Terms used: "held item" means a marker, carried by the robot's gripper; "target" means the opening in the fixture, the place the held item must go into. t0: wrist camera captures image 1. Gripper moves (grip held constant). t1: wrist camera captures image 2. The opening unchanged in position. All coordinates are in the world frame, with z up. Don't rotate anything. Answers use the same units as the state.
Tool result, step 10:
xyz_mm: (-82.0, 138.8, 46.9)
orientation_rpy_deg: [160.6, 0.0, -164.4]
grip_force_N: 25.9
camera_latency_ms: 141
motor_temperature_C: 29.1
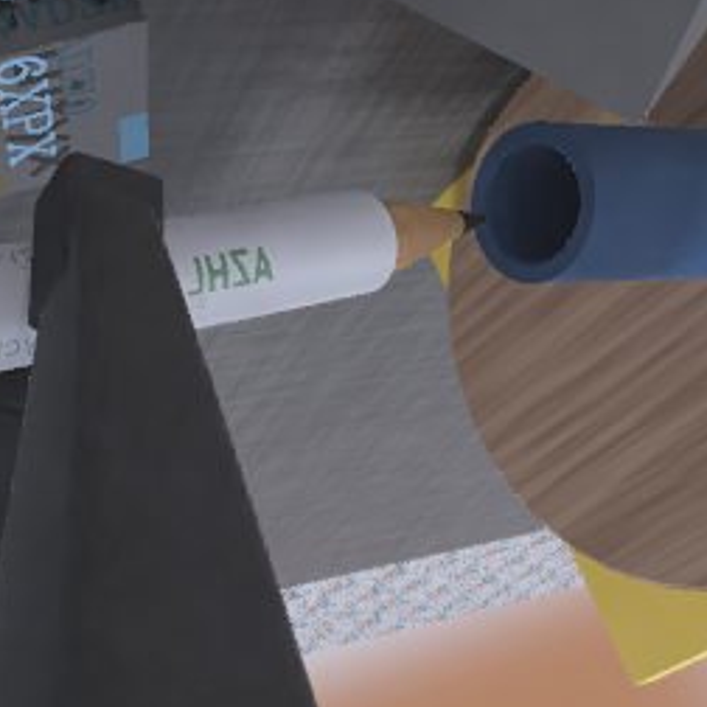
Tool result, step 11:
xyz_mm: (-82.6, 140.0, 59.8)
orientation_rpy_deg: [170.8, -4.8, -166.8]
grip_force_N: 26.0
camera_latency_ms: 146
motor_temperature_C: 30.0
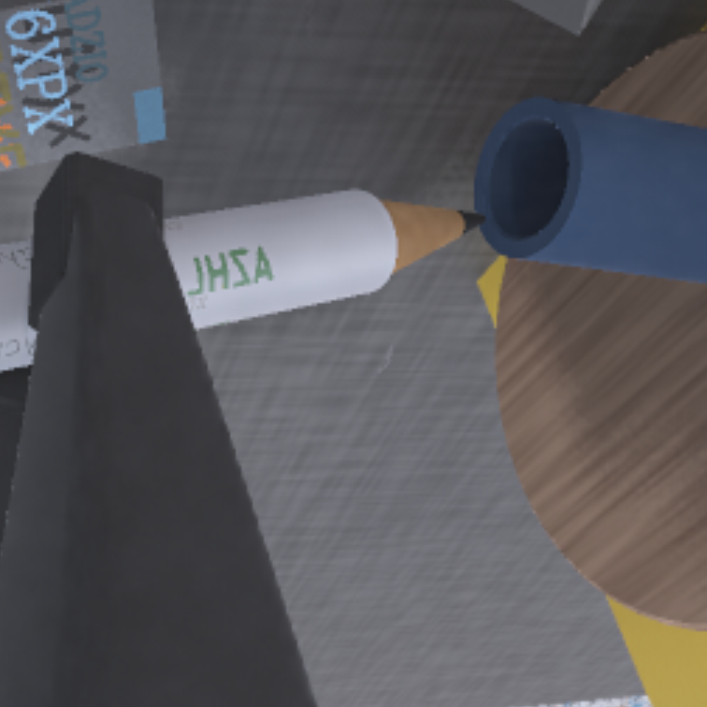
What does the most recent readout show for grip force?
26.0 N
